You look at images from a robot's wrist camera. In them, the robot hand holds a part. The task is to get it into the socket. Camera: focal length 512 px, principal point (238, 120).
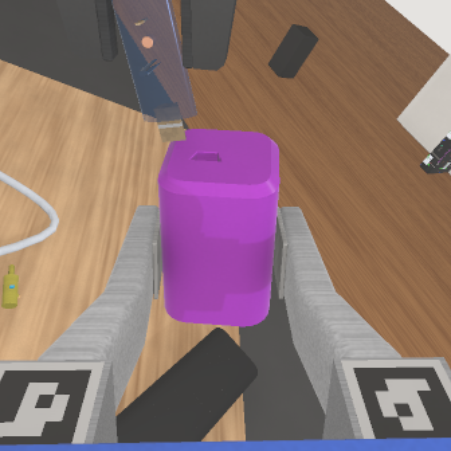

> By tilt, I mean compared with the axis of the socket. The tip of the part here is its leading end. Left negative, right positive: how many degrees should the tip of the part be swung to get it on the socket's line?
-12°
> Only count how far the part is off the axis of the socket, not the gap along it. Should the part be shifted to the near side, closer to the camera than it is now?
Yes
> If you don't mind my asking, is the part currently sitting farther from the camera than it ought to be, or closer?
farther
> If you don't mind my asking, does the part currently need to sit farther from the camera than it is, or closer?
closer
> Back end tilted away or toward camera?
away
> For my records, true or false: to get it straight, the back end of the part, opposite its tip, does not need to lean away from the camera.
True
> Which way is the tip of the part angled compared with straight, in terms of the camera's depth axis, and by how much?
Toward the camera, 7°
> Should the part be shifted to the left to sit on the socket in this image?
No
